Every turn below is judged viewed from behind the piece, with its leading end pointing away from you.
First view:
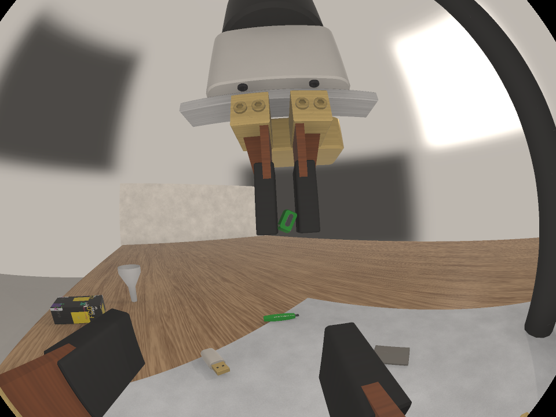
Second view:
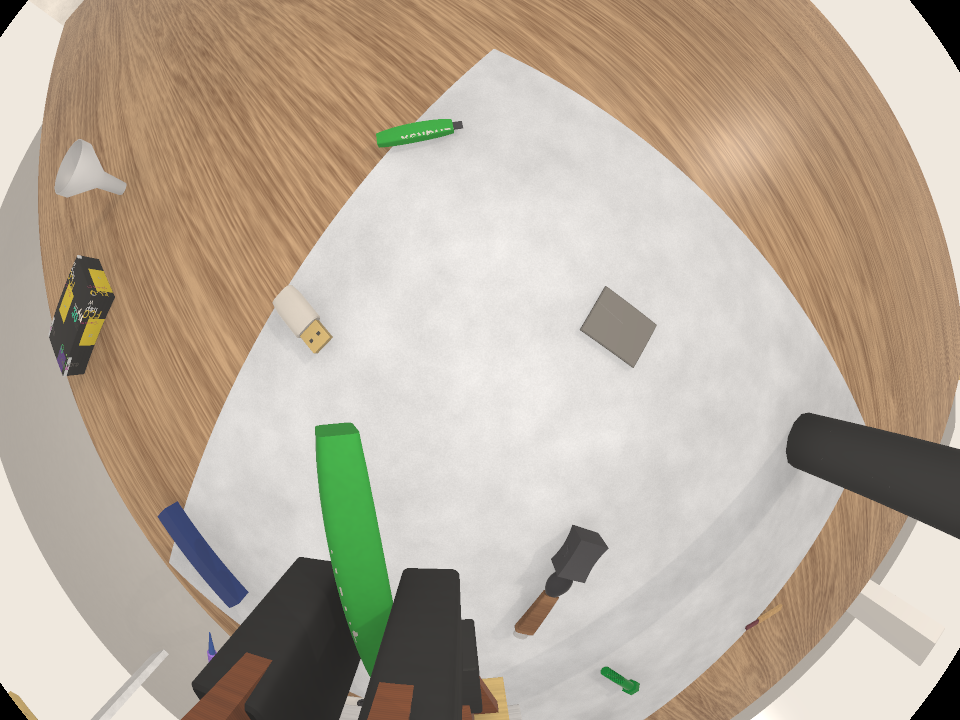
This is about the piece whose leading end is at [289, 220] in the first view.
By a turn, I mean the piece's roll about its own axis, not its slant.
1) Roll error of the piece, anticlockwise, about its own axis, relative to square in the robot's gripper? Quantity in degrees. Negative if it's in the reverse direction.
26.0
